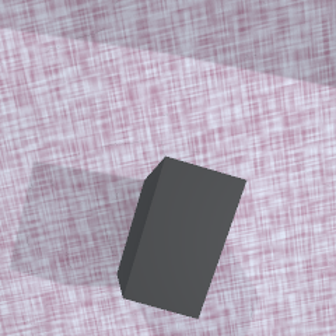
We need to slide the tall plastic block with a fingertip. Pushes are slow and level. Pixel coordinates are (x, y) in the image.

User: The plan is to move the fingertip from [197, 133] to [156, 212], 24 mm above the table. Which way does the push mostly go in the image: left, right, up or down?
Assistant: down

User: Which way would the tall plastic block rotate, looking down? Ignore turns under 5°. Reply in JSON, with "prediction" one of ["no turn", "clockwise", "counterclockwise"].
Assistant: {"prediction": "counterclockwise"}
